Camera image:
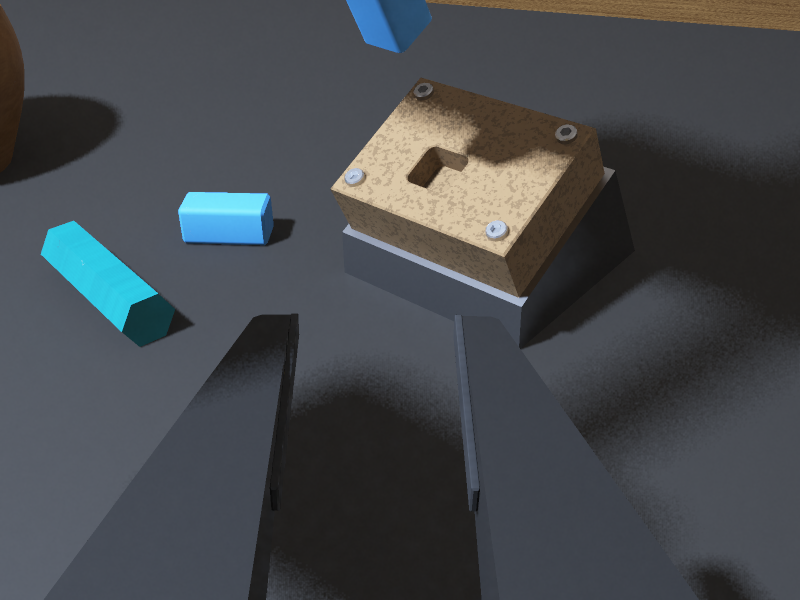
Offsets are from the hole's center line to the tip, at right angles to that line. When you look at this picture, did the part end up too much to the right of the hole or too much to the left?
right
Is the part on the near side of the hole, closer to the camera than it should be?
No
